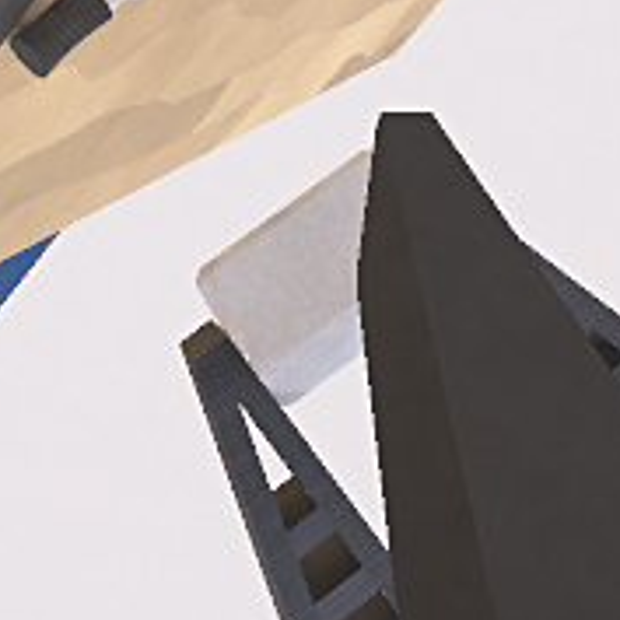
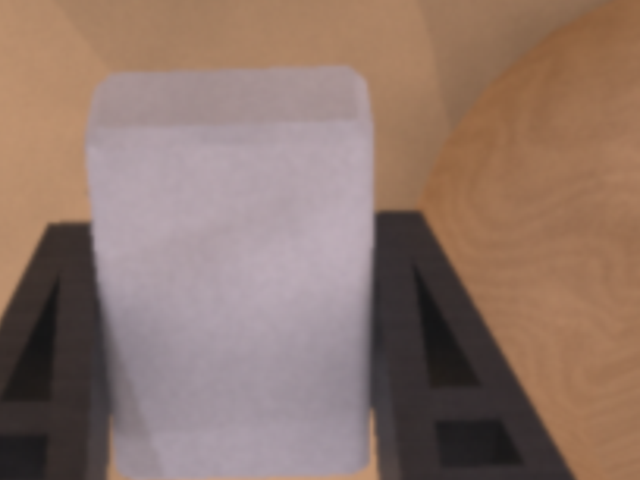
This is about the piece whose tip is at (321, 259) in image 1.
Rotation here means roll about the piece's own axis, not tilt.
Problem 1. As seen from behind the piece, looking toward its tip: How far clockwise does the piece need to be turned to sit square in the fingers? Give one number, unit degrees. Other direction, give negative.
1
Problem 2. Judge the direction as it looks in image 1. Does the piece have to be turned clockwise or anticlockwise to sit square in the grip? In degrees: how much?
1 deg anticlockwise
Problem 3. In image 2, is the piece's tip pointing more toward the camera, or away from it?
toward
